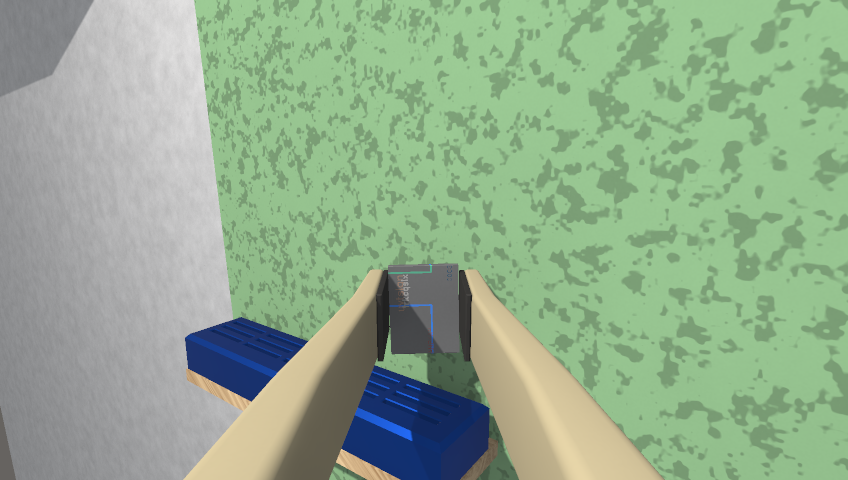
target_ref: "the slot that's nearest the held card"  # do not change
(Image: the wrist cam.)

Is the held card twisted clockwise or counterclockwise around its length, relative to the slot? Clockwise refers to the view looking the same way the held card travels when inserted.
counterclockwise
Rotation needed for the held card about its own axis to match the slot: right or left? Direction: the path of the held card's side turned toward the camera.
left
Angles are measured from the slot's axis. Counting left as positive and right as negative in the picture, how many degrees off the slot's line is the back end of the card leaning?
2°
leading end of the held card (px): (425, 352)
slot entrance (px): (420, 402)
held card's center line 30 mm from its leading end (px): (423, 270)
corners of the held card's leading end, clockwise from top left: (391, 352), (458, 350), (459, 352), (391, 354)
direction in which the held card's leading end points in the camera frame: [0.03, 0.98, 0.18]
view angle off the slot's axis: 59 degrees
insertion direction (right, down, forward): [0.00, 0.98, 0.20]
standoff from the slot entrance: 19.5 mm
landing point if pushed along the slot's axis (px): (425, 402)
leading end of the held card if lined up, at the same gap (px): (420, 352)
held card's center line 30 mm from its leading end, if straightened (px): (425, 270)
